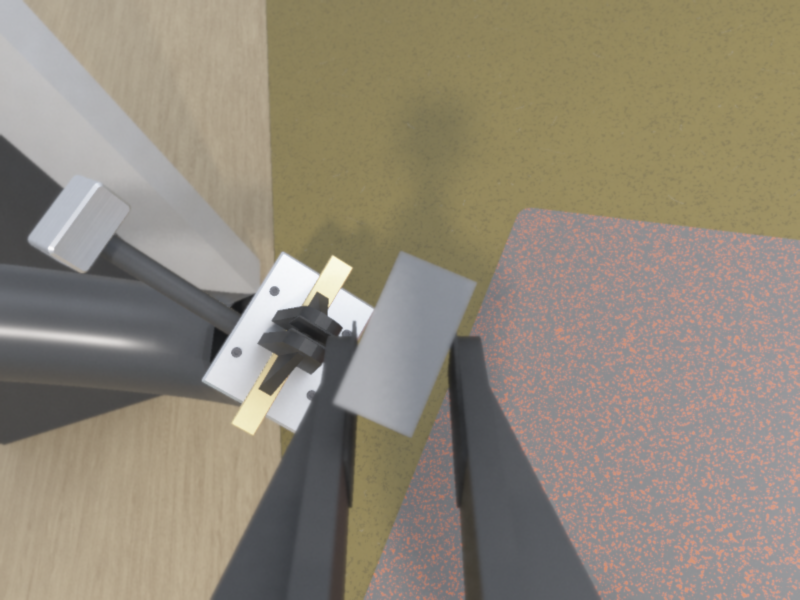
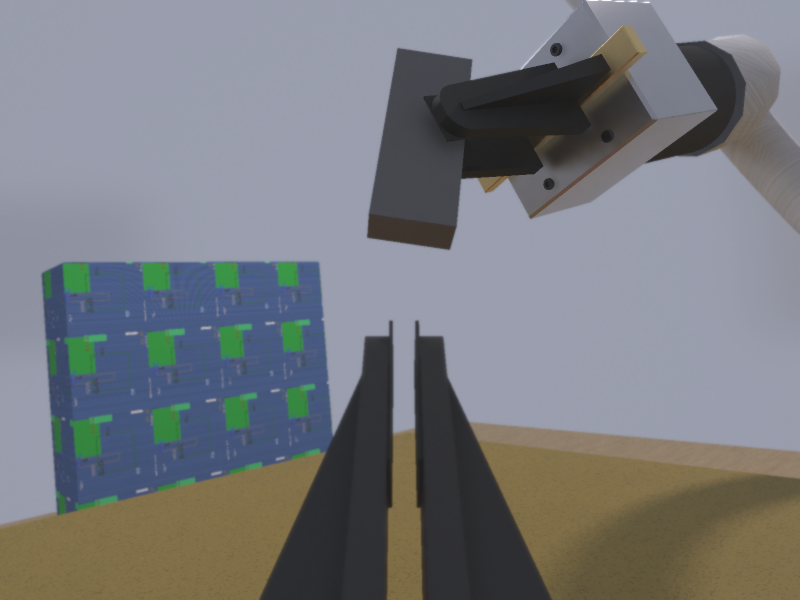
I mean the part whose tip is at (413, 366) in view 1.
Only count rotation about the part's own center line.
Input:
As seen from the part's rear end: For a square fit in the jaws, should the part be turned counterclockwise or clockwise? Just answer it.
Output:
Counterclockwise
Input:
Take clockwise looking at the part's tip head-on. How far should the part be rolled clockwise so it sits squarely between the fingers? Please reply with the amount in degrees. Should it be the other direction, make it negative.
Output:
23.5
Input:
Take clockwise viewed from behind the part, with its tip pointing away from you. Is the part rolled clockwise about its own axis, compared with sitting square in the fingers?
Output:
Yes
